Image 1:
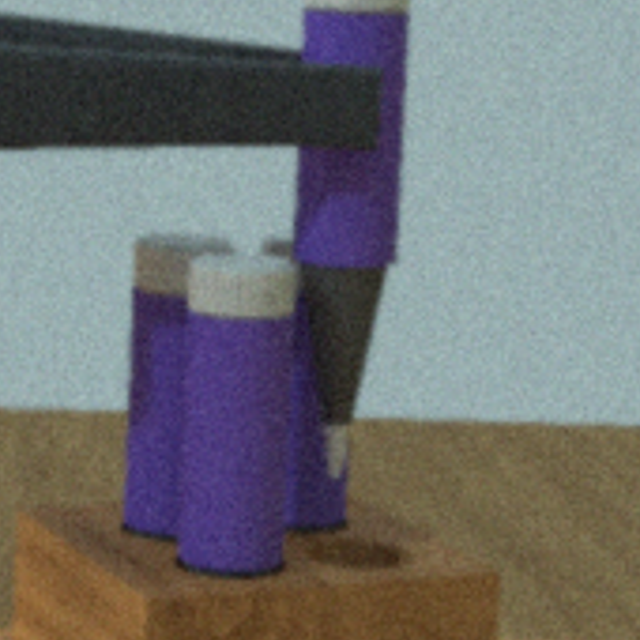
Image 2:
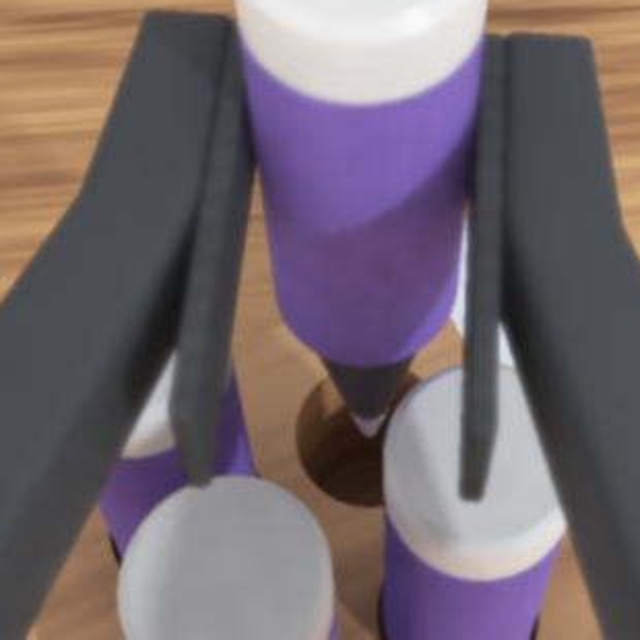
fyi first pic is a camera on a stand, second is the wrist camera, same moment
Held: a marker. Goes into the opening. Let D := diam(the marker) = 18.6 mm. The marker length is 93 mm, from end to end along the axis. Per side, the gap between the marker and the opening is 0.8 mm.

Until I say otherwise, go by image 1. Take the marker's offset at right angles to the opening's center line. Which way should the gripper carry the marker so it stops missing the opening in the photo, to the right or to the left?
It should carry it to the right.
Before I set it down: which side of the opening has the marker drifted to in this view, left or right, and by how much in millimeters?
Left, 5.2 millimeters
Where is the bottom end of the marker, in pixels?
(333, 476)
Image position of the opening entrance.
(358, 554)
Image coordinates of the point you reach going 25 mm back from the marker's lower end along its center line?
(340, 341)
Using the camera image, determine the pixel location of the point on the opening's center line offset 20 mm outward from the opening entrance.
(363, 447)
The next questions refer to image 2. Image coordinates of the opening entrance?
(370, 431)
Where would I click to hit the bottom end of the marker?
(369, 429)
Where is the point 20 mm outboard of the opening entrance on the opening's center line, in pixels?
(370, 370)
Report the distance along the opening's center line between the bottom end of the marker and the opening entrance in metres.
0.0142 m
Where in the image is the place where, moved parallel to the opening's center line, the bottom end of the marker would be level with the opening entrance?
(369, 469)
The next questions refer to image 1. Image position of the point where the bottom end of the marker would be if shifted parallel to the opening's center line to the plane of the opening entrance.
(330, 553)
